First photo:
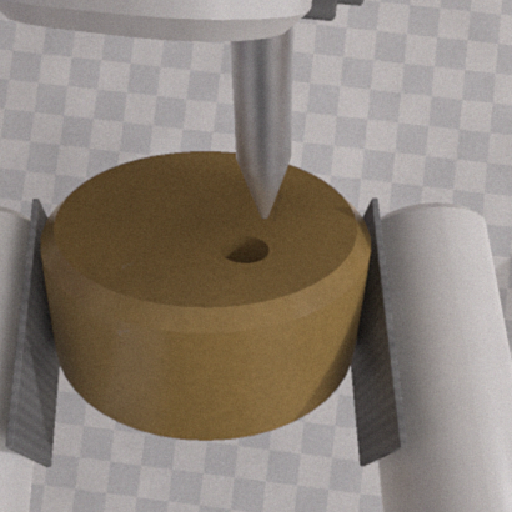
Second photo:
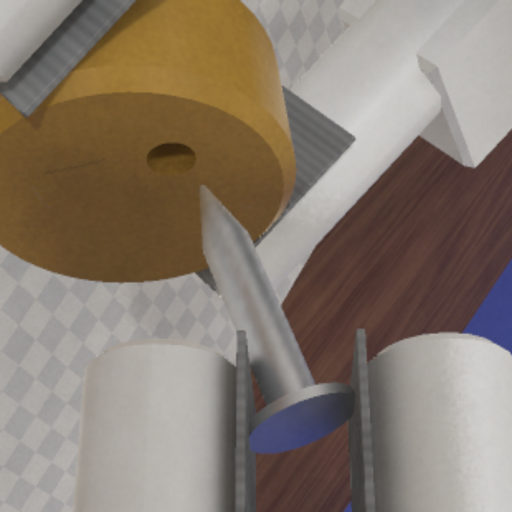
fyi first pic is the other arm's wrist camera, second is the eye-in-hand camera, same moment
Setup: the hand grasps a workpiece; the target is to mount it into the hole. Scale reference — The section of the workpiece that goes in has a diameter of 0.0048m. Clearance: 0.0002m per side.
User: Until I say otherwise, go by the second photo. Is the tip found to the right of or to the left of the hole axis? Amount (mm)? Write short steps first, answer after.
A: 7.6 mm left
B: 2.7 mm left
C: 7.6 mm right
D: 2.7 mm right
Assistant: Tip at (202, 187), hole at (171, 159)
Gap along the axis ≈ 6.1 mm
Pushed straight in, it lands at (195, 138)
Its miss has a component of 26.6 px to the right
Scale that way ≈ 9.76 px/mm
Offset = 26.6 / 9.76 = 2.7 mm
So: D
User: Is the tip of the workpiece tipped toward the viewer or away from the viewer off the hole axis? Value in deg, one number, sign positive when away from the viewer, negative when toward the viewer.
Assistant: 1
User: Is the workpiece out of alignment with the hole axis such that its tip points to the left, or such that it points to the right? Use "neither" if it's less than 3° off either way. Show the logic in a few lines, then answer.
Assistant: Tip at (202, 187)
20 mm back along its center line: (273, 354)
If it were straight, that would be at (226, 367)
The difference has a component of 48.6 px to the right
At about 11.05 px/mm, that's 48.6 / 11.05 = 4.4 mm
Its tail end leans asin(4.4 / 20) = 13° that way, so its tip points to the left
So: left
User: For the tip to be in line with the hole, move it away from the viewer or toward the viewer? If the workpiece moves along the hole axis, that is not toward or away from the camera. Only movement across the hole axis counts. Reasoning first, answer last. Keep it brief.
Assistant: The second photo: tip at (202, 187), hole at (171, 159)
The first photo: tip at (264, 216), hole at (244, 249)
Let g be the gap along the axis, d the offset away from the second photo's camera, and s the offset to the right in the second photo
s ≈ 2.7 mm
In the second photo it looks 2.9 mm out along the axis: 0.78 g + 0.63 d - 0.01 s = 2.9
In the first photo it looks 1.8 mm across the axis (right is positive): -0.94 d - 0.34 s = 1.8
Solving: g = 6.1 mm, d = -2.9 mm
So: away
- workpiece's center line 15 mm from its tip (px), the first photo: (262, 75)
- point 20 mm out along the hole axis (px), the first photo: (252, 57)
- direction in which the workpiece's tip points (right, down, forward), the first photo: [0.07, 0.70, 0.71]
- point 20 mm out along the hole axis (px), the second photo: (191, 326)
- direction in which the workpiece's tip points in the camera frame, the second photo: [-0.37, -0.85, 0.37]
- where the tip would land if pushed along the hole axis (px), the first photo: (261, 269)
